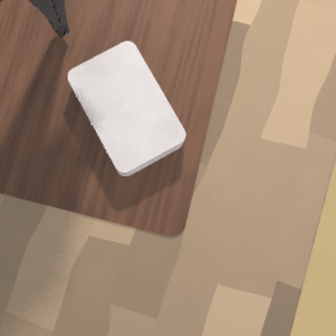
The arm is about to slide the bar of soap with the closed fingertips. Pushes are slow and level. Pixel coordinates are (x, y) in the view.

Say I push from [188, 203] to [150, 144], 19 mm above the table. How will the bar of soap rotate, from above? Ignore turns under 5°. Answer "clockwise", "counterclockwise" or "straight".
straight
